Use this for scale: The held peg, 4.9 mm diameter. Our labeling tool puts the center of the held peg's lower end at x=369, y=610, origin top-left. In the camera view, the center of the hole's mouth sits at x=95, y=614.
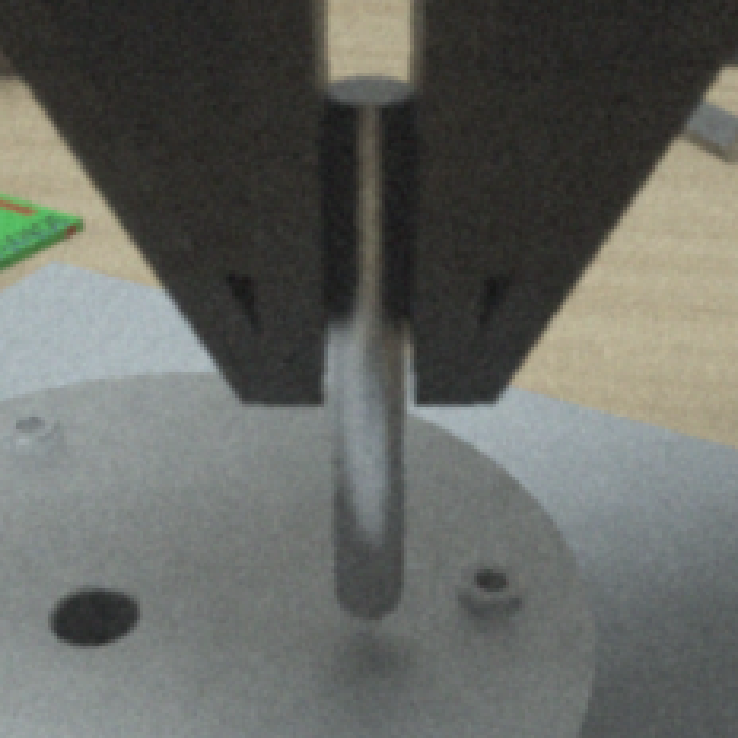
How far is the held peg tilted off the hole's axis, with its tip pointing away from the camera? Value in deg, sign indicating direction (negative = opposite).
0
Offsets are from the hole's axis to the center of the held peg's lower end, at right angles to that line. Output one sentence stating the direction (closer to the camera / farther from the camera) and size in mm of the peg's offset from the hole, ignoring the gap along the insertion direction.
The peg is 4 mm closer to the camera.
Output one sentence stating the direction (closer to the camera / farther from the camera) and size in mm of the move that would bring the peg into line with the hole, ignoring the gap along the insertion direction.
Move it 4 mm farther from the camera.
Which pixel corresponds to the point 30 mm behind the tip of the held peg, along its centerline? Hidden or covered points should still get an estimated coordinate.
x=369, y=215
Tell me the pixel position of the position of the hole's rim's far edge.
x=97, y=586
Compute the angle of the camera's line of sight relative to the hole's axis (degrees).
48°
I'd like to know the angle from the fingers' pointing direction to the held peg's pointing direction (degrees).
0°
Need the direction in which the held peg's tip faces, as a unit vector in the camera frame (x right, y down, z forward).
[0.00, 0.82, 0.57]
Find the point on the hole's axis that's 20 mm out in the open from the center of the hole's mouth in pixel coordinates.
x=61, y=377
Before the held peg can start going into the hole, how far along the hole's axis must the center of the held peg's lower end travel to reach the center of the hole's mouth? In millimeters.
2 mm
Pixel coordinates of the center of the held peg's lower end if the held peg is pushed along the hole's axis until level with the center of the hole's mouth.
x=368, y=630
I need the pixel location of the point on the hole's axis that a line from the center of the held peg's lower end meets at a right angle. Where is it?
x=92, y=595
